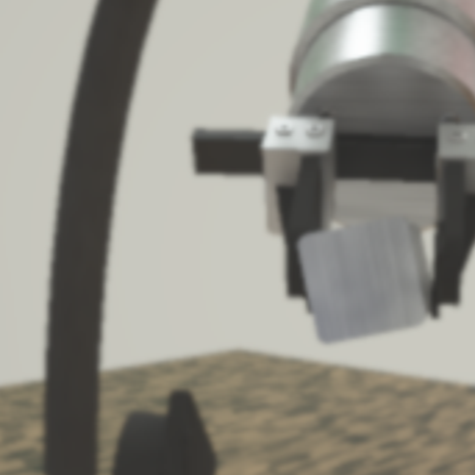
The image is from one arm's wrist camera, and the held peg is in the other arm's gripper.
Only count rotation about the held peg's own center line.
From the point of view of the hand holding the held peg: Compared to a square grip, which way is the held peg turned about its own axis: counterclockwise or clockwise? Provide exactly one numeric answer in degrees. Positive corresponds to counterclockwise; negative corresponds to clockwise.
-14
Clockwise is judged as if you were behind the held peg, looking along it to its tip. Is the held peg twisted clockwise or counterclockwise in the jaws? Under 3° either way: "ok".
Clockwise
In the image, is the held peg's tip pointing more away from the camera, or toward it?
Toward
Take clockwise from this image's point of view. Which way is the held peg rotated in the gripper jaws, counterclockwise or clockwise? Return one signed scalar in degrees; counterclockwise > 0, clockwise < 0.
14
